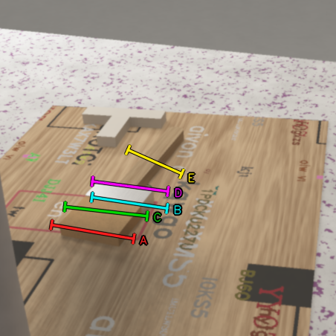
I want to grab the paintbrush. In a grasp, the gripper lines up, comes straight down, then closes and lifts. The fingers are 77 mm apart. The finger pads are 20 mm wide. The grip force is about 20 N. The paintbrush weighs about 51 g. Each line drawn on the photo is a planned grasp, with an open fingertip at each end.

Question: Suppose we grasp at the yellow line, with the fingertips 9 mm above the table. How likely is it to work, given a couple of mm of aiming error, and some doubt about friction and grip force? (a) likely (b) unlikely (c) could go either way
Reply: a
